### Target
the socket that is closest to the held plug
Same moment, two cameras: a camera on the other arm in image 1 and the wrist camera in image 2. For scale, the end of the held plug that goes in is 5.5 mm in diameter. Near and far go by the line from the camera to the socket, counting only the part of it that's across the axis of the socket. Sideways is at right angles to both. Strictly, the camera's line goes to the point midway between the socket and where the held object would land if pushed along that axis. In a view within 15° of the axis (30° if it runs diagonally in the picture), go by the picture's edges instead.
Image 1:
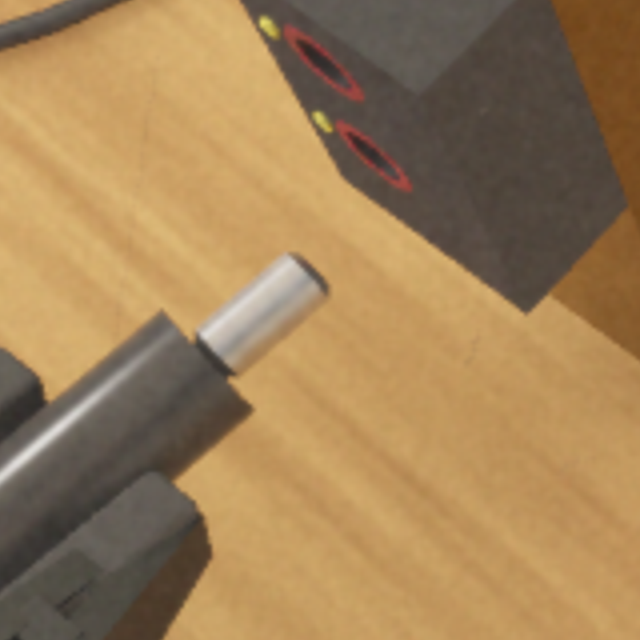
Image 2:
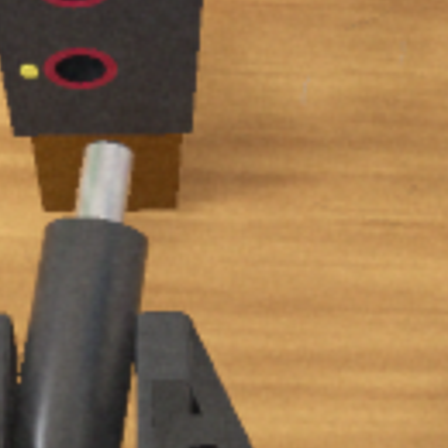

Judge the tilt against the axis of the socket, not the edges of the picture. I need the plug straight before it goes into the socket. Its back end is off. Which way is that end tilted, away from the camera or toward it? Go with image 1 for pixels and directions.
Away from the camera.
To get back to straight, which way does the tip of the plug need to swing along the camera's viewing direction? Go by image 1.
Away from the camera
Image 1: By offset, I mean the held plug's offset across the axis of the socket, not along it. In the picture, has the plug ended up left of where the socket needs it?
No
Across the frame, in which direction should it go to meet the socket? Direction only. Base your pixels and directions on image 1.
left
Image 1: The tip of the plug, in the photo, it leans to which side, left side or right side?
right
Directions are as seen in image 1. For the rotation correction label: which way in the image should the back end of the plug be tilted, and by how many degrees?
Right, 5°
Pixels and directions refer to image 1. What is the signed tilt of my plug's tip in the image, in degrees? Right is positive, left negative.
5°
